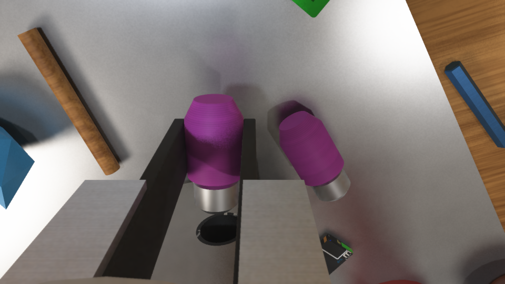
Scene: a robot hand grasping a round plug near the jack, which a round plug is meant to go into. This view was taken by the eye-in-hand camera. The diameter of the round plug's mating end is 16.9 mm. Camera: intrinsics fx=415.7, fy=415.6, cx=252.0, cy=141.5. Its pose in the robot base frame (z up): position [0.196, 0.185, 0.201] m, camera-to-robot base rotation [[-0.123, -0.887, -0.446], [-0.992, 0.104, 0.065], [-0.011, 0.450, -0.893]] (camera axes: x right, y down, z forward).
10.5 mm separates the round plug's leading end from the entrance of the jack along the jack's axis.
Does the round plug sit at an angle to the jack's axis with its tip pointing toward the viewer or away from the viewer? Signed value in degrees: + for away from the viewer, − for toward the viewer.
-4.6
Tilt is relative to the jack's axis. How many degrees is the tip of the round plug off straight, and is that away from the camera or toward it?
4.6°, toward the camera
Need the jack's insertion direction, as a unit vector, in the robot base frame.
[-1.00, 0.00, 0.00]
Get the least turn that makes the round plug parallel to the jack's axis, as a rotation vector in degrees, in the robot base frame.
[0, -6, 7]
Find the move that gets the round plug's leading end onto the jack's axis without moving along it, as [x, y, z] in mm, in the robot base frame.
[0.0, -0.1, 0.0]
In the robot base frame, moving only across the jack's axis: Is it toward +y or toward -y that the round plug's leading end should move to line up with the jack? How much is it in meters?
-y, 0.0001 m
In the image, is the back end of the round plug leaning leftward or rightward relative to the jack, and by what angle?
Rightward, 8.0°
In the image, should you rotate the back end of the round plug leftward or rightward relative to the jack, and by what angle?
Leftward, 8.0°
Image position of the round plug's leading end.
(217,206)
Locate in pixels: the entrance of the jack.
(221,228)
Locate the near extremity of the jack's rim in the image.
(224,242)
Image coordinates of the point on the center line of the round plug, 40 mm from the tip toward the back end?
(213,106)
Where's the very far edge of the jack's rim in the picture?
(219,215)
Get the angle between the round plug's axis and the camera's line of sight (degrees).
60.5°
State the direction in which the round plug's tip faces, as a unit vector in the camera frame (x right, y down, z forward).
[0.00, 0.94, 0.35]
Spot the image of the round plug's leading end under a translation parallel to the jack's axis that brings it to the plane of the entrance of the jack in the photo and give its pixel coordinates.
(221,228)
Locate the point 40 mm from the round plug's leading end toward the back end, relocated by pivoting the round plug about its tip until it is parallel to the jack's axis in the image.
(198,110)
